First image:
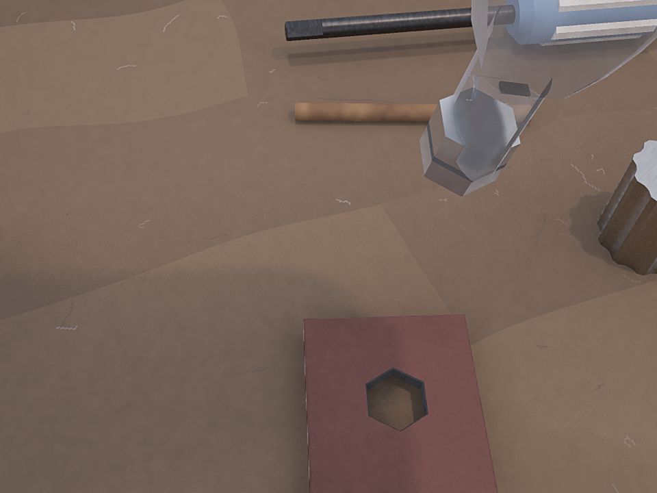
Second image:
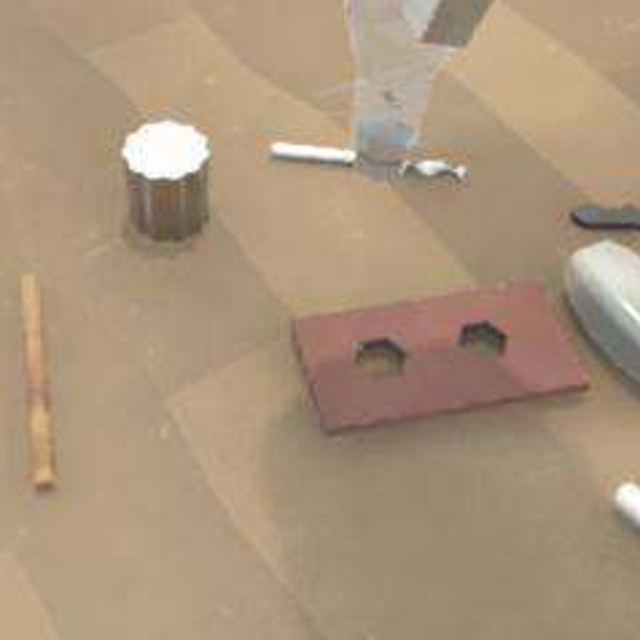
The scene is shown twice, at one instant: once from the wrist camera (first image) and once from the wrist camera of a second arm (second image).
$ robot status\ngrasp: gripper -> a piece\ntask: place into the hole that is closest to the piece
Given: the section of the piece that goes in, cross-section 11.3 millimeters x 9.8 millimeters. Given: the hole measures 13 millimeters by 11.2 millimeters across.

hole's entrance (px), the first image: (396,398)
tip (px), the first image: (455,163)
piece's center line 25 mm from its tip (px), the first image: (538,21)
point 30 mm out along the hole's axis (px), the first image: (417,323)
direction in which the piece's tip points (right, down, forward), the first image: [-0.20, 0.50, 0.84]
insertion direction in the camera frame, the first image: [-0.04, 0.58, 0.81]
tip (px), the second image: (379,167)
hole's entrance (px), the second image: (381,357)
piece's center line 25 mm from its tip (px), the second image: (398,51)
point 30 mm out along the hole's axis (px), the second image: (395,274)
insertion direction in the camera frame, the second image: [-0.03, 0.63, 0.78]
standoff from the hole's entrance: 61.4 mm
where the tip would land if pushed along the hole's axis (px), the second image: (353,357)
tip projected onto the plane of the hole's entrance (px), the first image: (400,367)

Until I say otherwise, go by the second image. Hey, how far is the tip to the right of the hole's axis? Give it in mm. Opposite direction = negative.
-6.7

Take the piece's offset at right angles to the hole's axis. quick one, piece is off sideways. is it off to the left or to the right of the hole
to the left

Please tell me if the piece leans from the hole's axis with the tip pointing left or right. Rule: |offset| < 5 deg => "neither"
neither

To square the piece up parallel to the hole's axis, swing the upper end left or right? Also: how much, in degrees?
left, 1.4 deg

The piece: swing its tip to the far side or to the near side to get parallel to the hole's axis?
far side

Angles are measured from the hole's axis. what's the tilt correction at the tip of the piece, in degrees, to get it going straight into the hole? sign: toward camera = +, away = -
-10.7°

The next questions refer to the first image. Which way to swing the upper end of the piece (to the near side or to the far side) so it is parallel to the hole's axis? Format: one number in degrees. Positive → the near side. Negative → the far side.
-1.9

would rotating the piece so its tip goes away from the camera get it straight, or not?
no
